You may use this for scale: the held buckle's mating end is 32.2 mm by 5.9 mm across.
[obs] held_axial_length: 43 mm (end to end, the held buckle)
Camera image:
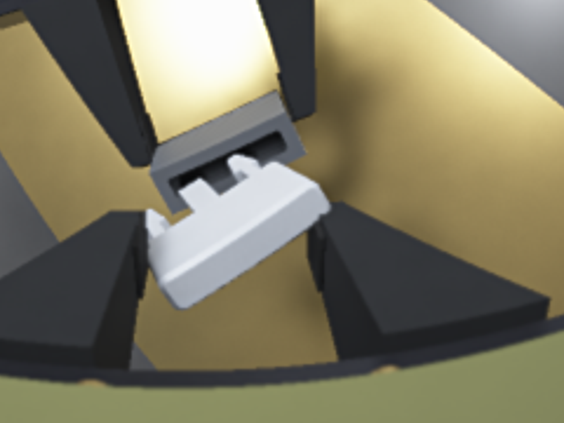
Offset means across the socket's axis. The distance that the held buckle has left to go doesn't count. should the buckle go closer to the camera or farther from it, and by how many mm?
closer to the camera, 4.1 mm

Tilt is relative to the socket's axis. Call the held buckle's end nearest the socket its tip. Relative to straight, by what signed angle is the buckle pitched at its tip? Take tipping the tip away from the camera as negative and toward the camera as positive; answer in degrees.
-9°

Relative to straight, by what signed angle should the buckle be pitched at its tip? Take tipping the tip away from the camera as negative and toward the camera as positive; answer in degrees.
+9°

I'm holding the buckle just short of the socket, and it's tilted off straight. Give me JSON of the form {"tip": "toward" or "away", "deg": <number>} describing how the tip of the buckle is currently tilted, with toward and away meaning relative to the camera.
{"tip": "away", "deg": 9}

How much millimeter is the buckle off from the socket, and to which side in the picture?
8.3 mm to the left

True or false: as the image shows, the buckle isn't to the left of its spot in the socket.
False

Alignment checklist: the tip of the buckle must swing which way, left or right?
right

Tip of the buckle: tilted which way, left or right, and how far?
15° to the left

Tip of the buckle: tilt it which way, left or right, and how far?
15° to the right

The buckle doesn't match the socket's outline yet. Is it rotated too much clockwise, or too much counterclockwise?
It's rotated too much counterclockwise.

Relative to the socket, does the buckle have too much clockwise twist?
No.

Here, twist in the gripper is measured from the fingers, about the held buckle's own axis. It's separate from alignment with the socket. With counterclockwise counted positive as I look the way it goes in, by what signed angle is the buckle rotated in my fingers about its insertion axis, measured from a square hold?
29°

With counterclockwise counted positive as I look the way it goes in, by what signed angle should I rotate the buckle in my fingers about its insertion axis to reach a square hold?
-29°
